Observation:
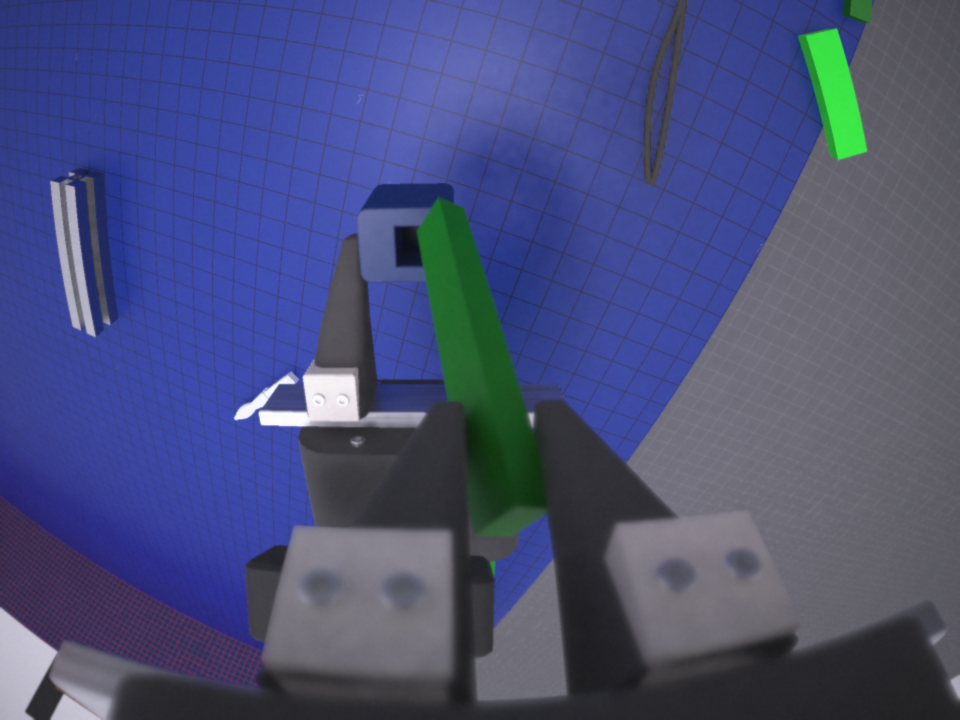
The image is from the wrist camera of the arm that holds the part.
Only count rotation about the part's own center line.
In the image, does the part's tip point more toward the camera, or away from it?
Away
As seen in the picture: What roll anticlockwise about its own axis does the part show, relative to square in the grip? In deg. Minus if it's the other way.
-31
